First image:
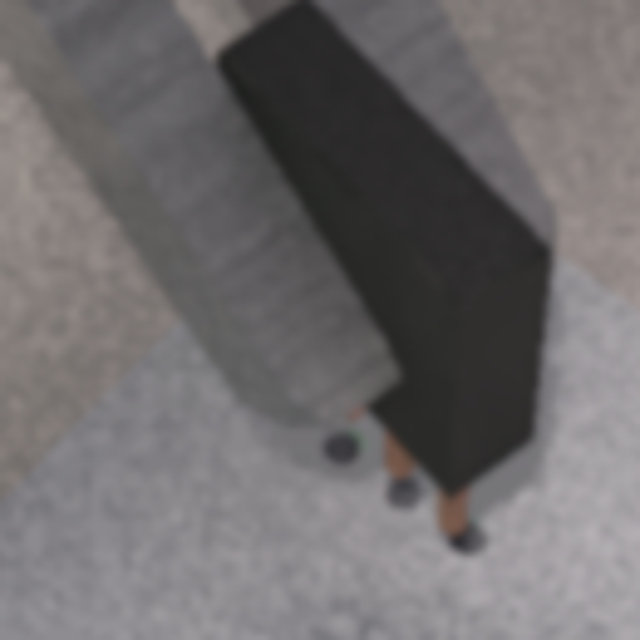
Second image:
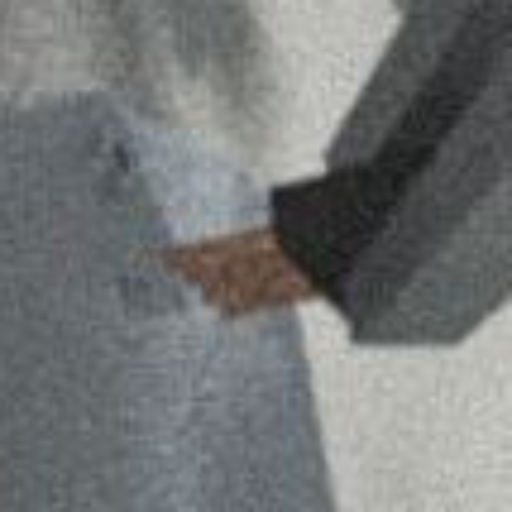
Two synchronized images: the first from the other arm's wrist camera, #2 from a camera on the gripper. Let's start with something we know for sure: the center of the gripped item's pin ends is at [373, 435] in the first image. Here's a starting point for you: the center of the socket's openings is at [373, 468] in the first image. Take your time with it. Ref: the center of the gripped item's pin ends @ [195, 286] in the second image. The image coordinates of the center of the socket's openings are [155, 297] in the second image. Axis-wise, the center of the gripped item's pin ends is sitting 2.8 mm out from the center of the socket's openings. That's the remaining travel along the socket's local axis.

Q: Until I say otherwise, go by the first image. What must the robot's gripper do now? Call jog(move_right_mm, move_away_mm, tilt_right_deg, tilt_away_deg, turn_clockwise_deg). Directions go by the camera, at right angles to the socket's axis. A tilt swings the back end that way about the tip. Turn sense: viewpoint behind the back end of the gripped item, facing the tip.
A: jog(0.0, -0.1, -1, 0, -12)
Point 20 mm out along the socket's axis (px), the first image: [372, 225]
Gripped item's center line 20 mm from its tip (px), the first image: [381, 187]
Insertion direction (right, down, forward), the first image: [-0.01, 0.50, 0.86]
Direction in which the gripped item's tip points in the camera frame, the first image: [-0.03, 0.50, 0.87]
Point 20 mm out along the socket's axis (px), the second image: [461, 225]
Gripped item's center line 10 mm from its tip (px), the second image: [346, 250]
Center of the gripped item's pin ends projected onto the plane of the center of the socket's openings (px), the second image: [155, 295]
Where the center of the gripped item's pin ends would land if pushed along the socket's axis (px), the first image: [373, 466]
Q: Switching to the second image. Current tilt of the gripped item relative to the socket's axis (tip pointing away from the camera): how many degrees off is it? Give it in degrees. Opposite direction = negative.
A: -1
